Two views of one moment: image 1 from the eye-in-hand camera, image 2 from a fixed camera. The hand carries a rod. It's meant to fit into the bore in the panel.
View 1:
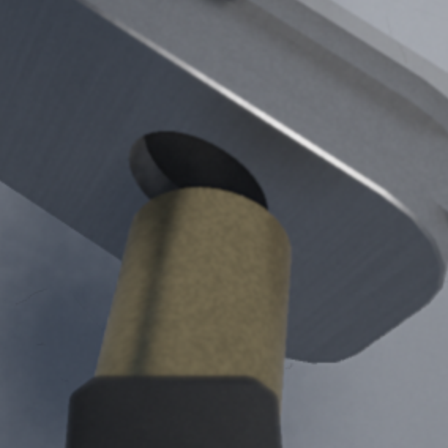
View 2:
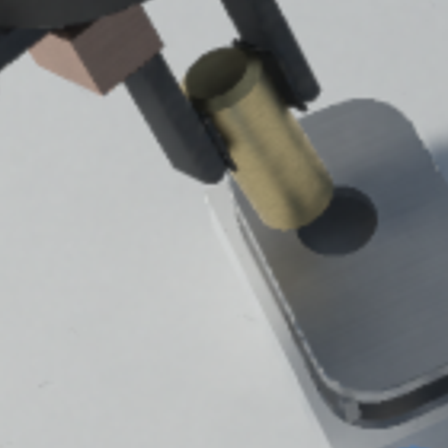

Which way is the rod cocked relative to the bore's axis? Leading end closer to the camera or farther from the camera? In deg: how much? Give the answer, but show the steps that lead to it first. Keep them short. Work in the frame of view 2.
Leading end at (298, 201)
30 mm back along its center line: (244, 116)
If it were straight, that would be at (283, 124)
The difference has a component of 18.0 px farther from the camera
At about 3.97 px/mm, that's 18.0 / 3.97 = 4.5 mm
Its rear end leans asin(4.5 / 30) = 9° that way, so its leading end points closer to the camera
Answer: 9° closer

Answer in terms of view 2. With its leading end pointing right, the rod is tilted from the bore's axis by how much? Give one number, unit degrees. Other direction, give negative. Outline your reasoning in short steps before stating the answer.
Leading end at (298, 201)
30 mm back along its center line: (244, 116)
If it were straight, that would be at (283, 124)
The difference has a component of 37.9 px left
At about 4.94 px/mm, that's 37.9 / 4.94 = 7.7 mm
Its rear end leans asin(7.7 / 30) = 15° that way, so its leading end points right
Answer: 15

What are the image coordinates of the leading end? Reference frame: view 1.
(211, 231)

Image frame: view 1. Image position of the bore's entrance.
(196, 186)

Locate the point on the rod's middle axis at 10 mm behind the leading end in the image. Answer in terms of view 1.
(199, 309)

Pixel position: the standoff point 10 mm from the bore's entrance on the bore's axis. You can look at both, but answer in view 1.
(161, 252)

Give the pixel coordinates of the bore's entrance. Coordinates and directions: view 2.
(336, 220)

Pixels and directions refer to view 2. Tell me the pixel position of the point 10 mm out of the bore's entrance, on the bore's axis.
(332, 196)

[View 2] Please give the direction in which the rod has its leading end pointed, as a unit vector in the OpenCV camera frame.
[0.28, 0.62, 0.73]

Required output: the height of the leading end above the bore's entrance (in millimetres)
8.3

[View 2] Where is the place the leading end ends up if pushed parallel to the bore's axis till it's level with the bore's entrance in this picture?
(302, 221)

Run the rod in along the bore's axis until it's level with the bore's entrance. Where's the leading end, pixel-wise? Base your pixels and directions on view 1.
(239, 175)

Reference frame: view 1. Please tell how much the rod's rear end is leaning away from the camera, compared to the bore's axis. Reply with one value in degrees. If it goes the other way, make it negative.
-11

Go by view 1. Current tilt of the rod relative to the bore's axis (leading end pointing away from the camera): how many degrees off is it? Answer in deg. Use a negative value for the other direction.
11
